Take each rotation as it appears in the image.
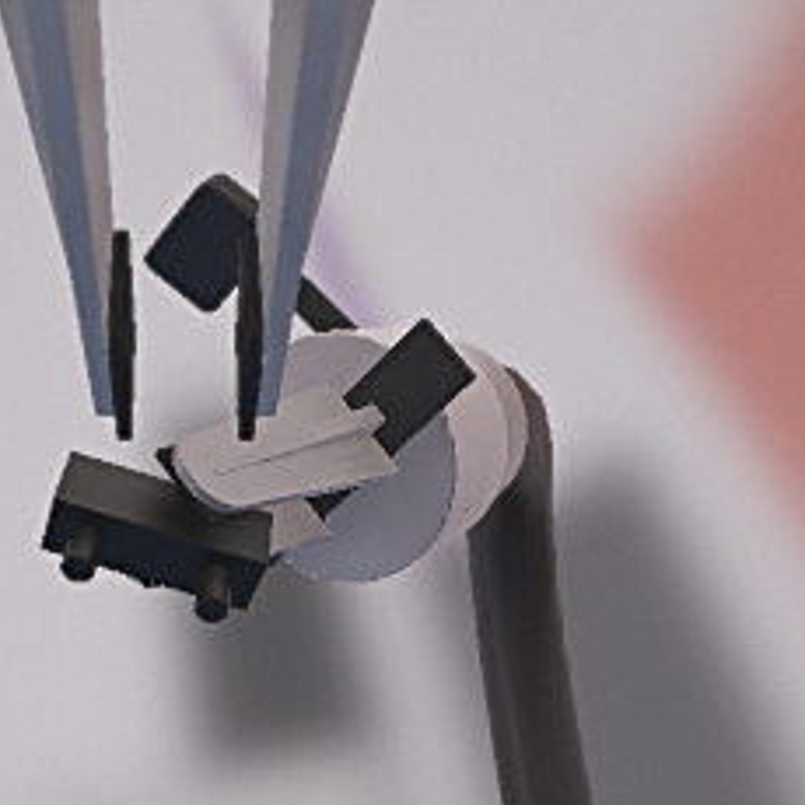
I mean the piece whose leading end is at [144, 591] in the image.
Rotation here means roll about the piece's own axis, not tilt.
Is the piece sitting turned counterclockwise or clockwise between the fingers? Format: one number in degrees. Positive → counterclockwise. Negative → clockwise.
18.3
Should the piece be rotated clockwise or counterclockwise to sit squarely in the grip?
Clockwise
